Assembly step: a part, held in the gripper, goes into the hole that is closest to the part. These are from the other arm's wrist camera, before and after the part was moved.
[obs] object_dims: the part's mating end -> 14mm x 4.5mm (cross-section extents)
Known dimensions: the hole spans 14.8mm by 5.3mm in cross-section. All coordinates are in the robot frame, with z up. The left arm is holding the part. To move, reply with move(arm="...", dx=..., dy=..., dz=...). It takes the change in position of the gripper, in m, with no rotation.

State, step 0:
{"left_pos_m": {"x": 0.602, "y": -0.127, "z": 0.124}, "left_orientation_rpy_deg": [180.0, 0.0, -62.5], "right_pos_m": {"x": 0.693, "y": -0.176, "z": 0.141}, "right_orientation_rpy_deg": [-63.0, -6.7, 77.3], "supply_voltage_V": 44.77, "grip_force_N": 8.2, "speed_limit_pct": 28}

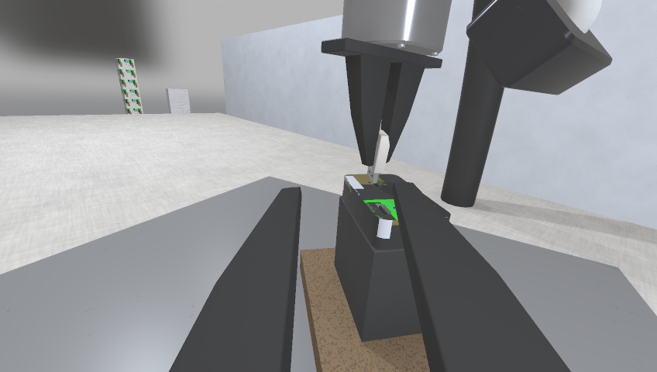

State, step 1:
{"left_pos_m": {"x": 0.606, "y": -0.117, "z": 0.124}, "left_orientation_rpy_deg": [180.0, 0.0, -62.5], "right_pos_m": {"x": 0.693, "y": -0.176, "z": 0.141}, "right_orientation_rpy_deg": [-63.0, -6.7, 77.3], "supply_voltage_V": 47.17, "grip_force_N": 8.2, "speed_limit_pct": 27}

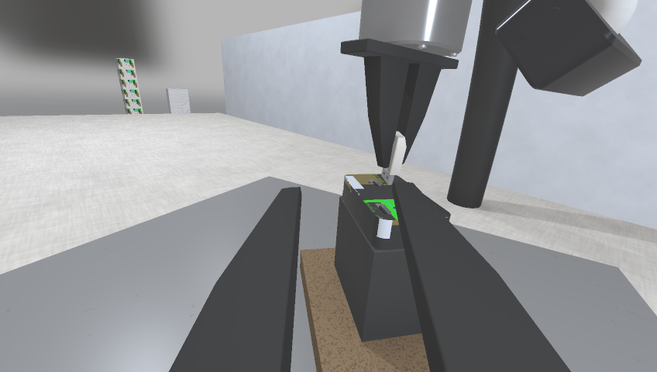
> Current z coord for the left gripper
0.124 m
